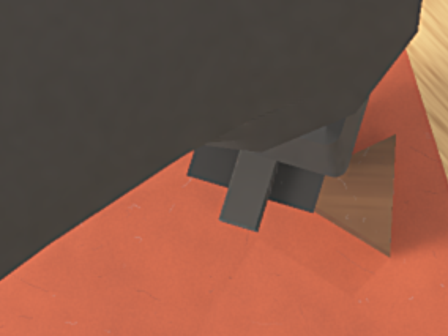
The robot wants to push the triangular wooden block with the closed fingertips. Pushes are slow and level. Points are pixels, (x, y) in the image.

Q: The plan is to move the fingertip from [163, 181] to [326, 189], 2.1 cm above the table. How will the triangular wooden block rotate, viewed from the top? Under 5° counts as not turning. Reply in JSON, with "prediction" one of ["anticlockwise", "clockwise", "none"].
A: {"prediction": "none"}
